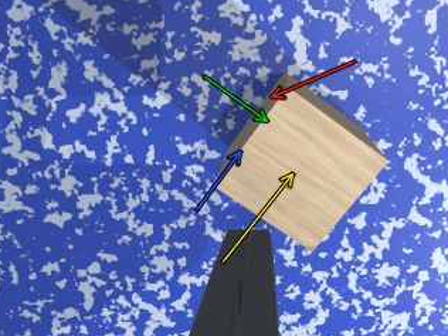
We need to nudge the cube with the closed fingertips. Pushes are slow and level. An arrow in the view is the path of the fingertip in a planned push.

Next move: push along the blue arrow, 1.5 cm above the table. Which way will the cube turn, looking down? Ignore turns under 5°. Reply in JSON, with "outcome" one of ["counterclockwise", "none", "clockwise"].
{"outcome": "clockwise"}
